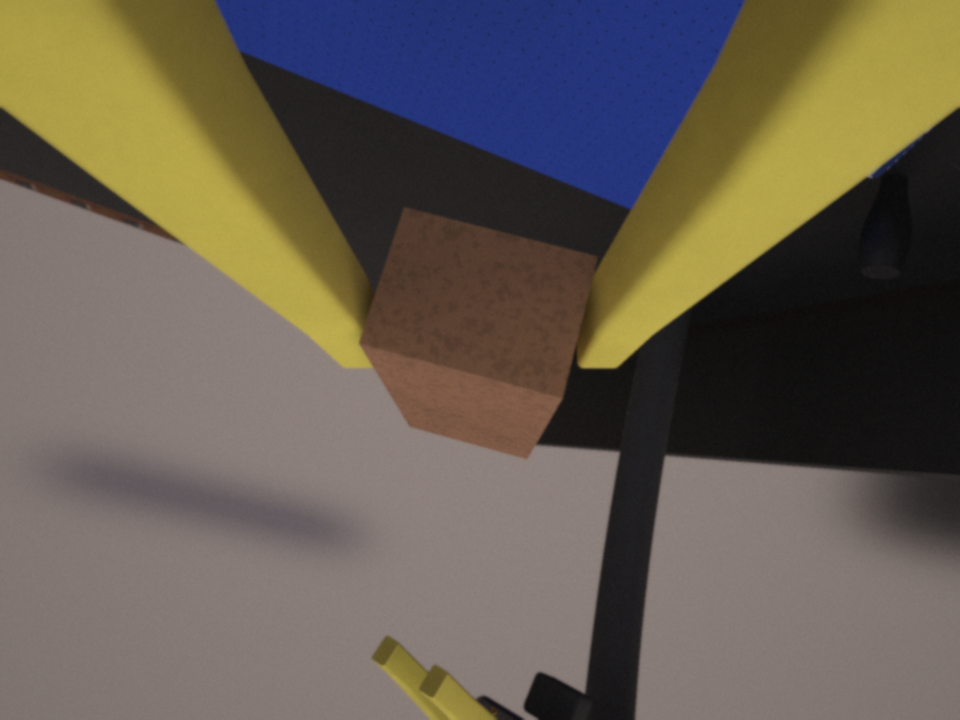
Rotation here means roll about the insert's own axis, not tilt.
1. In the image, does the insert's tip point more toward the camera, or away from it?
Away
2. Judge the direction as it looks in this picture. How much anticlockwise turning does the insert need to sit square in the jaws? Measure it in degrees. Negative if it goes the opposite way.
15.5
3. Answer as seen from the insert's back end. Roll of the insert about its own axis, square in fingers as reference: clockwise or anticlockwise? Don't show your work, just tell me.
Clockwise
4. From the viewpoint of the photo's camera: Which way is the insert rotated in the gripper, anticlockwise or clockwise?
Clockwise
